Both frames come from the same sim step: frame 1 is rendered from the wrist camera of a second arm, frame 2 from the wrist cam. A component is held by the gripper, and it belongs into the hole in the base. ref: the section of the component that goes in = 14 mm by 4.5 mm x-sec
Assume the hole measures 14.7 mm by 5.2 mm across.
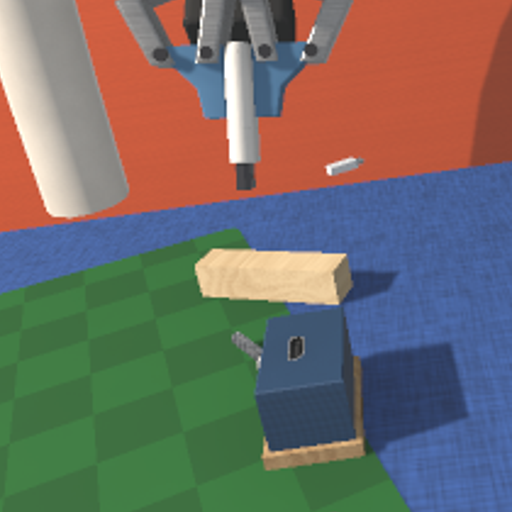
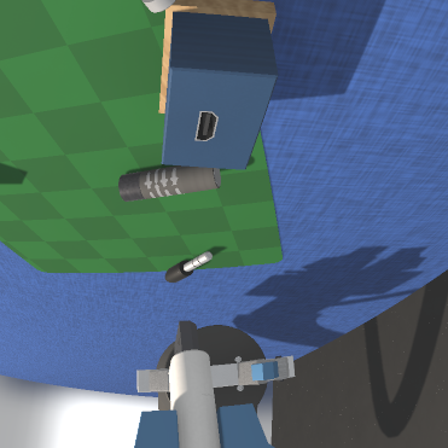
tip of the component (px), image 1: (247, 188)
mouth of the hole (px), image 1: (296, 347)
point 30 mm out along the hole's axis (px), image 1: (281, 279)
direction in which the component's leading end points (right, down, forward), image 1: [0.03, 0.99, 0.12]
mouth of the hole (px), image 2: (206, 126)
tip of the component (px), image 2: (185, 333)
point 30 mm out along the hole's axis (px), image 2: (206, 207)
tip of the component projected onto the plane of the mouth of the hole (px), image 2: (193, 128)
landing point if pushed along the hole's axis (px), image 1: (285, 350)
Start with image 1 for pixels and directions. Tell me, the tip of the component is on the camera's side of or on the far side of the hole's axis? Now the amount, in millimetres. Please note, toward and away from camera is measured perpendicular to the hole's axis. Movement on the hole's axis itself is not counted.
0.3 mm to the camera's side
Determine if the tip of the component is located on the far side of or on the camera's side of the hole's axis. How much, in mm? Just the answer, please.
0.3 mm to the camera's side
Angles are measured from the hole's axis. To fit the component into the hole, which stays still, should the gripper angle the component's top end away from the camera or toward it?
Angle the top end 16 degrees toward the camera.
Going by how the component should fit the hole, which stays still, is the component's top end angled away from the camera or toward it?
The top end is angled 16 degrees away from the camera.
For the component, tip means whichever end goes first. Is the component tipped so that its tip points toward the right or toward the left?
Its tip points toward the left.
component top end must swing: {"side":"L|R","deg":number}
{"side":"L","deg":10}
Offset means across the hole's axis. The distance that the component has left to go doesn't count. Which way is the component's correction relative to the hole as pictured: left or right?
Right
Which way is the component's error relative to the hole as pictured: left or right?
Left
